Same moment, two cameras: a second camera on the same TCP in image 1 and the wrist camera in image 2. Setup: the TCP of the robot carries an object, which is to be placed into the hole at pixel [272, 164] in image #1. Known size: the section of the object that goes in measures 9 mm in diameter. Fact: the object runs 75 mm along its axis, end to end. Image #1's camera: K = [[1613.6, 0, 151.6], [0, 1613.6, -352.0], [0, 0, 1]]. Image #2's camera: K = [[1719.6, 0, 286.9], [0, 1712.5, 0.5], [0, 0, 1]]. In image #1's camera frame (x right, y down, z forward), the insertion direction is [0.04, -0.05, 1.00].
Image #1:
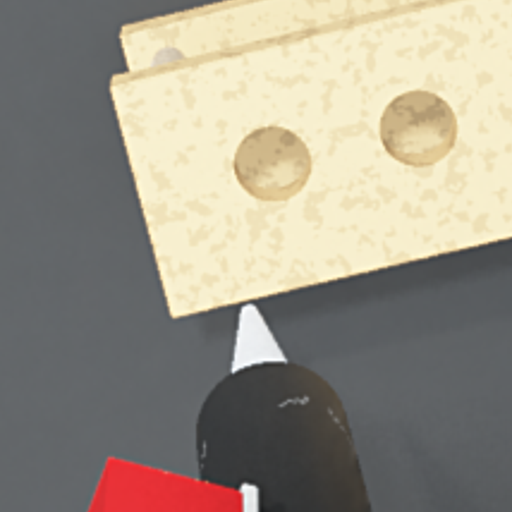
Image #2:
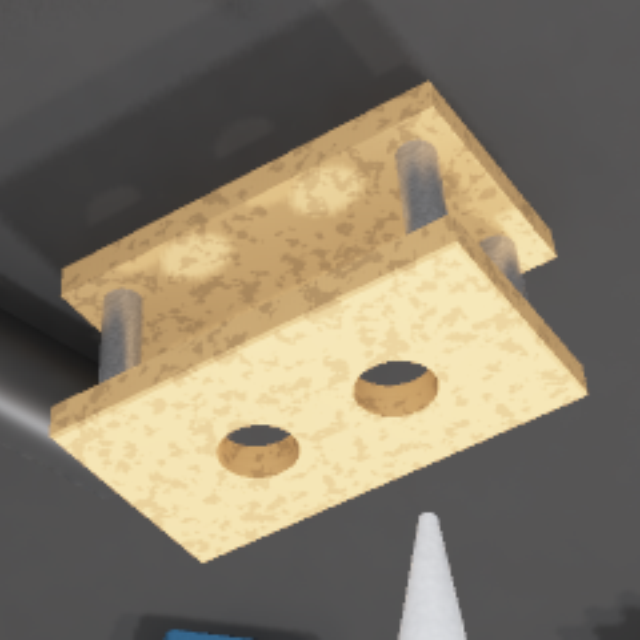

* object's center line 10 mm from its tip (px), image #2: [431, 607]
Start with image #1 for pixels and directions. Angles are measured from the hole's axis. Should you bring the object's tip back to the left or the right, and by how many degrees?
The right, 4°
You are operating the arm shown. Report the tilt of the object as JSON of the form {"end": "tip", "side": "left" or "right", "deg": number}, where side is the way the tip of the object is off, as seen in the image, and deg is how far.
{"end": "tip", "side": "left", "deg": 4}
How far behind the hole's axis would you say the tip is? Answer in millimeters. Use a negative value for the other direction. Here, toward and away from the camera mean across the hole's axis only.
7.6
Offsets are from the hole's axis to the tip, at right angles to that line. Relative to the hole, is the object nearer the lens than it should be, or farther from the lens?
Farther
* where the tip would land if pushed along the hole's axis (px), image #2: [404, 337]
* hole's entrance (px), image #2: [395, 389]
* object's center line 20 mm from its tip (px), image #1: [268, 416]
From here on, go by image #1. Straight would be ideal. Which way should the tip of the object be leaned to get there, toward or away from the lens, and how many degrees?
Away from the lens, 3°
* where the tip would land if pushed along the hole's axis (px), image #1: [245, 225]
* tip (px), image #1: [249, 313]
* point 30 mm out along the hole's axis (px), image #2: [424, 628]
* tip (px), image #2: [428, 518]
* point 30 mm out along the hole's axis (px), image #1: [282, 270]
